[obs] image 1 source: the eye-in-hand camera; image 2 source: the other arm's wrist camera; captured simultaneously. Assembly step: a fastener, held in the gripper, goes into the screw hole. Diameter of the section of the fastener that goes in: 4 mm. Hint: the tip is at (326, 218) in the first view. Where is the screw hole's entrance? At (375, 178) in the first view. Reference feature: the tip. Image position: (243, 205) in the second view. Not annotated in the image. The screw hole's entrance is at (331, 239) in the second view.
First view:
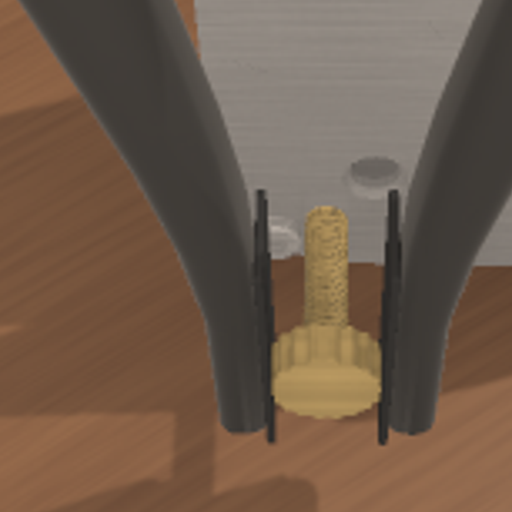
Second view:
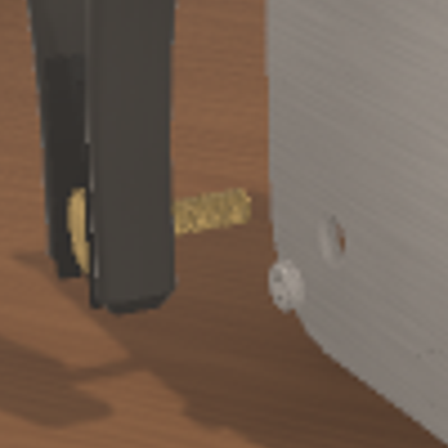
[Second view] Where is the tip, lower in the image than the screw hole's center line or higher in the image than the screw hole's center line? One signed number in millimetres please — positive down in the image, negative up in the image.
-5.5

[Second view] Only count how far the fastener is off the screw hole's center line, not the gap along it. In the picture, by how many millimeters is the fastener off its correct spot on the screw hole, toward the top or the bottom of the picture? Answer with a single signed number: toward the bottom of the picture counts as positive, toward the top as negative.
-5.5 mm

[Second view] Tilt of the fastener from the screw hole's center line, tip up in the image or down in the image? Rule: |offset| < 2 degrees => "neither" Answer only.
neither

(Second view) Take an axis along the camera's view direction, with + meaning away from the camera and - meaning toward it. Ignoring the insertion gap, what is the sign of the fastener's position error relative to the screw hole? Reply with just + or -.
+
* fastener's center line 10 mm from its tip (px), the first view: (326, 305)
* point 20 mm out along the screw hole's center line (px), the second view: (167, 270)
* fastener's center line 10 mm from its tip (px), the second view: (161, 220)
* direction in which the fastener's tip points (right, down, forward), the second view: [0.91, -0.17, 0.37]
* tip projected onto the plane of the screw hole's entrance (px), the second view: (311, 193)
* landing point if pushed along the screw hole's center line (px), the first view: (326, 151)

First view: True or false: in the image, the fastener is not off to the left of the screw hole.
False

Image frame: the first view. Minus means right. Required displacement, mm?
-4.7 mm
